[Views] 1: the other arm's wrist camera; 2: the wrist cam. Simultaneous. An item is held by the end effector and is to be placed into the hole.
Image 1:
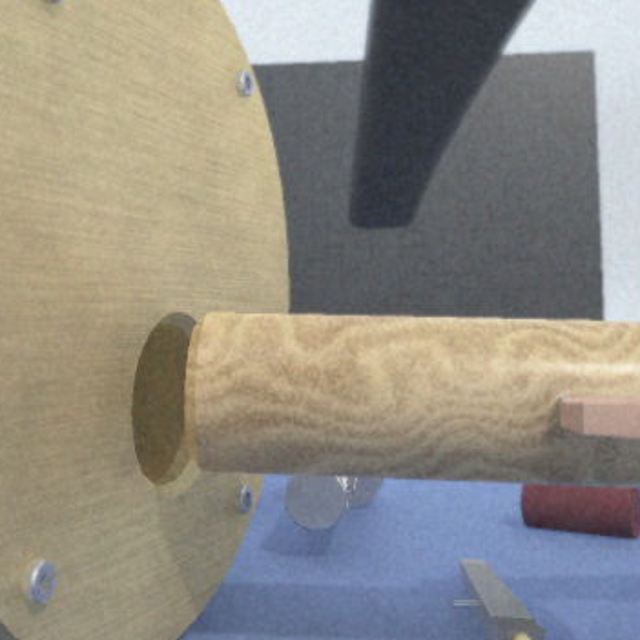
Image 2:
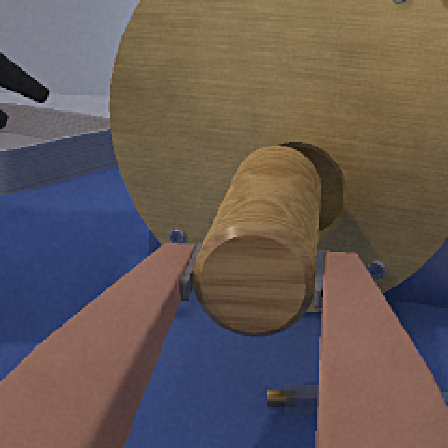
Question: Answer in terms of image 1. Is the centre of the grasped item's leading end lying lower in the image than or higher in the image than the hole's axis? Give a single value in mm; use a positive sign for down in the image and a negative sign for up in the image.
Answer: -2
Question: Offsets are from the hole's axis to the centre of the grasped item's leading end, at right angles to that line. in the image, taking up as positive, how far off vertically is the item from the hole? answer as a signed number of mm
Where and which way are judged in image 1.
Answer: +2 mm
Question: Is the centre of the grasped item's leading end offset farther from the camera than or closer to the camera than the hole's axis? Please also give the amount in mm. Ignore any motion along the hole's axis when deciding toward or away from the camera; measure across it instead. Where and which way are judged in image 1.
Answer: closer, 5 mm
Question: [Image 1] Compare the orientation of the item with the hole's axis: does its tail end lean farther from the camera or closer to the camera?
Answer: farther
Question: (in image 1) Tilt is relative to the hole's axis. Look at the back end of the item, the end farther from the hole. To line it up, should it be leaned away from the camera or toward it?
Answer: Toward it
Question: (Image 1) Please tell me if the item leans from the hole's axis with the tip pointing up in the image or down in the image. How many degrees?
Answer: 0°
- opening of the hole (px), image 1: (177, 403)
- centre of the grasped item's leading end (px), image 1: (195, 390)
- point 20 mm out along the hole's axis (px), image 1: (279, 407)
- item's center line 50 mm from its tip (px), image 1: (485, 399)
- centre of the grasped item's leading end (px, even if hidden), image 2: (277, 186)
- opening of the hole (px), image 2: (298, 192)
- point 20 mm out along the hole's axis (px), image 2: (275, 208)
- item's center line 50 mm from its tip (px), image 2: (264, 240)
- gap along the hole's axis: 6 mm
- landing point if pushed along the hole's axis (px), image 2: (284, 182)
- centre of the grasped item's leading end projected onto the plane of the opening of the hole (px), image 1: (164, 389)
